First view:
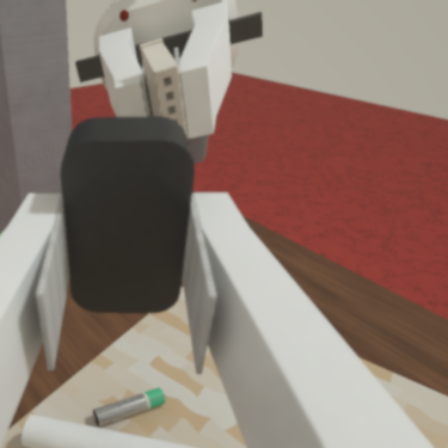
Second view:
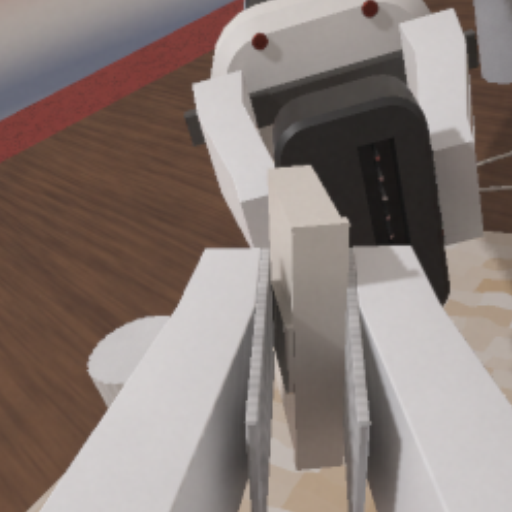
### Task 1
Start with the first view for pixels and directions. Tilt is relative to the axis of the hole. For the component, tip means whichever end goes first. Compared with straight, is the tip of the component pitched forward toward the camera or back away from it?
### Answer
The tip is pitched back away from the camera.
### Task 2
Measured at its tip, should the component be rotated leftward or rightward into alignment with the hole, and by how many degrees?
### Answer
Leftward, 6.7°
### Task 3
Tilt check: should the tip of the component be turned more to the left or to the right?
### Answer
left
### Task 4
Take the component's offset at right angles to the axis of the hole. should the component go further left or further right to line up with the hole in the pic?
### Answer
further left
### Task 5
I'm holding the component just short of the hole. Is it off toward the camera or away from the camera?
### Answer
It's off toward the camera.
